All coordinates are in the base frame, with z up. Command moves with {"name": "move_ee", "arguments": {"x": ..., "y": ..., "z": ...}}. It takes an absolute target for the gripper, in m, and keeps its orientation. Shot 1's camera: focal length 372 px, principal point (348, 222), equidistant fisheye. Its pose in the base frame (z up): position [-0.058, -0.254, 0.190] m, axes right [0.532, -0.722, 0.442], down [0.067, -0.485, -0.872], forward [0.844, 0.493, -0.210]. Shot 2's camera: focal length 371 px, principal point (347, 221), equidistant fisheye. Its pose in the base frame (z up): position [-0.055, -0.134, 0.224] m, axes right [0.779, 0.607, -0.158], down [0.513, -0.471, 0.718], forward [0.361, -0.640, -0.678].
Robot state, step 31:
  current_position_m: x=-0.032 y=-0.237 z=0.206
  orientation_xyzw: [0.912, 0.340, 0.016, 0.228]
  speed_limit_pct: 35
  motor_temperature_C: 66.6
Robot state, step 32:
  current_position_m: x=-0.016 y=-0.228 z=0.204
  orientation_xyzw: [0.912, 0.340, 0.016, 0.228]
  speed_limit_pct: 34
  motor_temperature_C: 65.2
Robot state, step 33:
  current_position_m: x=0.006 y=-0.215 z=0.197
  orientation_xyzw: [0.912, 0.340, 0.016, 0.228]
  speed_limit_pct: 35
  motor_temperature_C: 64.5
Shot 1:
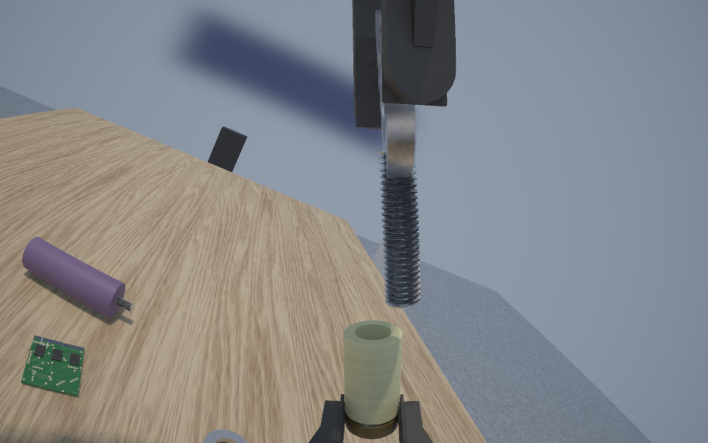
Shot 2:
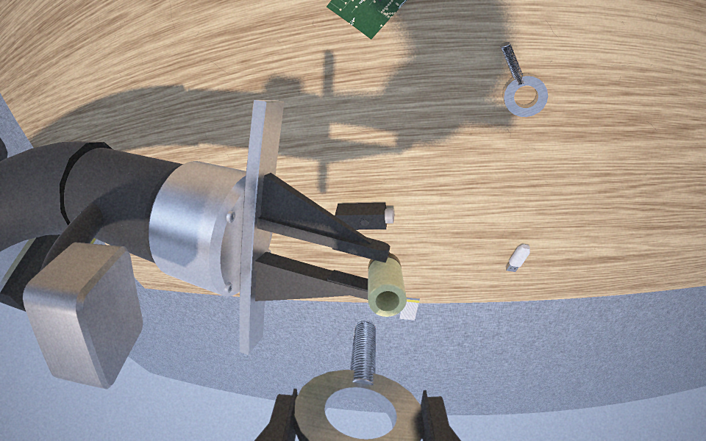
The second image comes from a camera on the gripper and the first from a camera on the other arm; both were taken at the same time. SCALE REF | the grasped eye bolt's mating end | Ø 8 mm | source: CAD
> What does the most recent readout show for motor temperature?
64.5 C
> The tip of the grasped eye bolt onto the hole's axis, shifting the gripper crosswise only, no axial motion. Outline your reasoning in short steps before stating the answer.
Now at x=0.006 y=-0.215 z=0.197
Move by x=0.003 y=0.009 z=-0.003
x: 0.006 + 0.003 = 0.009
y: -0.215 + 0.009 = -0.206
z: 0.197 - 0.003 = 0.194
Final answer: {"name": "move_ee", "arguments": {"x": 0.009, "y": -0.206, "z": 0.194}}
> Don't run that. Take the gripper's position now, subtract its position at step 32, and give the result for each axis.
x=0.022 y=0.013 z=-0.007
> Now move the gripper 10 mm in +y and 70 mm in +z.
{"name": "move_ee", "arguments": {"x": 0.006, "y": -0.205, "z": 0.267}}
